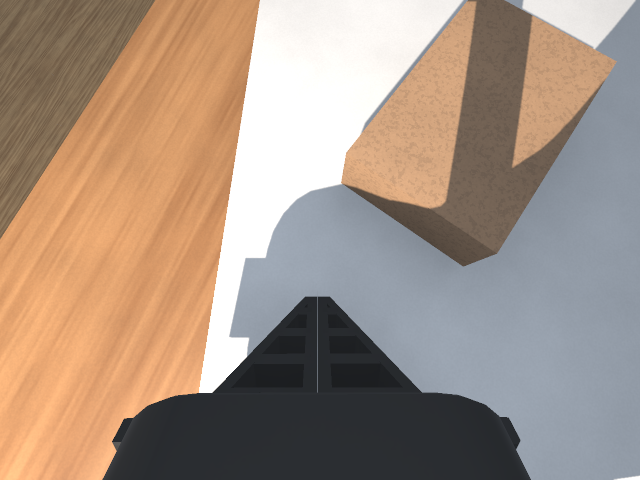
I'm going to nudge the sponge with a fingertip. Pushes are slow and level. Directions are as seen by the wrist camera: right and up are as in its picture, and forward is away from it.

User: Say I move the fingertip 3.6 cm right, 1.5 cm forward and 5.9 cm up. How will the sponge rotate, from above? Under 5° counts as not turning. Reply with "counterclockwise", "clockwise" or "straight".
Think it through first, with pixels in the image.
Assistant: The push goes from (317, 307) to (405, 153).
In the image, it goes mostly up.
The center of mass is at (471, 125). Projected to the push's height, it's at (463, 135).
The push's line passes left of the center of mass.
Pushing up, left of the center of mass, turns it clockwise.
Answer: clockwise

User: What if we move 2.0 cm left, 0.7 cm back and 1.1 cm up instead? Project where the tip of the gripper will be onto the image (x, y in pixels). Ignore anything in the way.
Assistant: (258, 279)

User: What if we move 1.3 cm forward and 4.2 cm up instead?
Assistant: (317, 197)

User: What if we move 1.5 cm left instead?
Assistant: (274, 307)
